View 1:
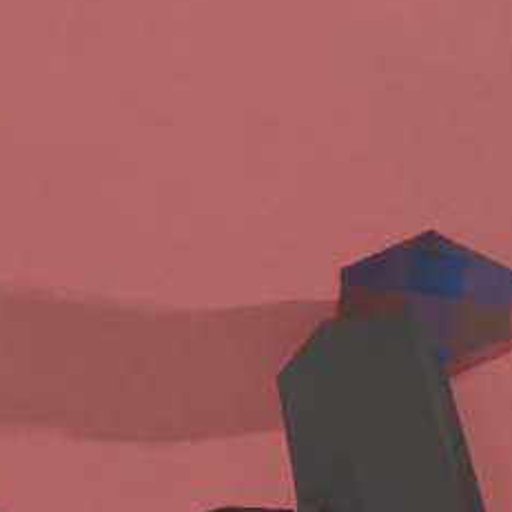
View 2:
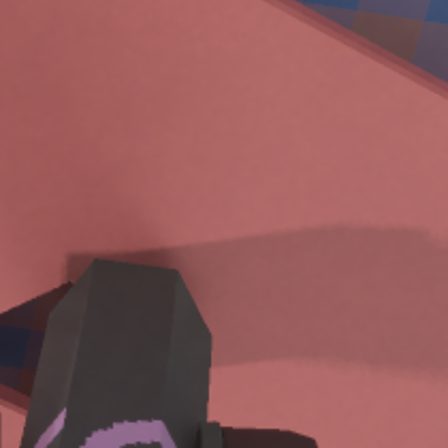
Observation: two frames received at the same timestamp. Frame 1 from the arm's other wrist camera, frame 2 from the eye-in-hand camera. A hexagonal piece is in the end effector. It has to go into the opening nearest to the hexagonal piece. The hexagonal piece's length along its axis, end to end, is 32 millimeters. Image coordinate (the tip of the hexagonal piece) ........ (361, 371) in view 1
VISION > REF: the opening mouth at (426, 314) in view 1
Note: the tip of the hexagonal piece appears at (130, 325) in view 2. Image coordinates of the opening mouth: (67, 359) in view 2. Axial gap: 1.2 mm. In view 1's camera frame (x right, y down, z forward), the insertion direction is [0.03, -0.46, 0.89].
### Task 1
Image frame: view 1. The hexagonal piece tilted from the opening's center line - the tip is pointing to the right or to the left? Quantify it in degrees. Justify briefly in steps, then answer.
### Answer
Tip at (361, 371)
10 mm back along its center line: (385, 478)
If it were straight, that would be at (361, 469)
The difference has a component of 22.8 px to the right
At about 14.5 px/mm, that's 22.8 / 14.5 = 1.6 mm
Its back end leans asin(1.6 / 10) = 9° that way, so its tip points to the left
Final answer: 9° left
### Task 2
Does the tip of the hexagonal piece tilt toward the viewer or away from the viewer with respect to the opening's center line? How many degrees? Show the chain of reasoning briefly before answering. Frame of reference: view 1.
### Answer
Tip at (361, 371)
10 mm back along its center line: (385, 478)
If it were straight, that would be at (361, 469)
The difference has a component of 11.6 px away from the viewer
At about 10.88 px/mm, that's 11.6 / 10.88 = 1.1 mm
Its back end leans asin(1.1 / 10) = 6° that way, so its tip points toward the viewer
Final answer: 6° toward
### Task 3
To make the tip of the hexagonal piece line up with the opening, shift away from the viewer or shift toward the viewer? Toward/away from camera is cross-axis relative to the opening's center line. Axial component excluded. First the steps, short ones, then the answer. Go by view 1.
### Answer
View 1: tip at (361, 371), opening at (426, 314)
View 2: tip at (130, 325), opening at (67, 359)
Let g be the gap along the axis, d the offset away from view 1's camera, and s the offset to the right in view 1
s ≈ -5.0 mm
In view 1 it looks 3.9 mm out along the axis: 0.63 g + 0.77 d + 0.02 s = 3.9
In view 2 it looks -2.3 mm out along the axis: 0.65 g - 0.76 d - 0.02 s = -2.3
Solving: g = 1.2 mm, d = 4.2 mm
Final answer: Toward
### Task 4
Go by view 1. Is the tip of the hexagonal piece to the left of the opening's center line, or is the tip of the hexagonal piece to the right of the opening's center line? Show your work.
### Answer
Tip at (361, 371), opening at (426, 314)
Gap along the axis ≈ 1.2 mm
Pushed straight in, it lands at (361, 360)
Its miss has a component of 67.1 px to the left
Scale that way ≈ 13.53 px/mm
Offset = 67.1 / 13.53 = 5.0 mm
Final answer: Left
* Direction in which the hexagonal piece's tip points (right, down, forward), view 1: [-0.14, -0.54, 0.83]
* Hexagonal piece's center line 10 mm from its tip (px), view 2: (119, 403)
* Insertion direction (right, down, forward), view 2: [0.01, -0.41, 0.91]
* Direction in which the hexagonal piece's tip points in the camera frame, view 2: [0.17, -0.31, 0.94]
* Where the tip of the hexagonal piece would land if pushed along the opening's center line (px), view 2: (129, 315)
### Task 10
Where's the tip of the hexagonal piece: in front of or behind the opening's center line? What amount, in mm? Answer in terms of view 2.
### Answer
3.9 mm in front
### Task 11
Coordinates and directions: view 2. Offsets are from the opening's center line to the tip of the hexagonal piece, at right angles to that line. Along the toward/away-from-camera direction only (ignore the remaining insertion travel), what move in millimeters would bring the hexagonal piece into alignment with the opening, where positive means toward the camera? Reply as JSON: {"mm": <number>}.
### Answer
{"mm": -3.9}
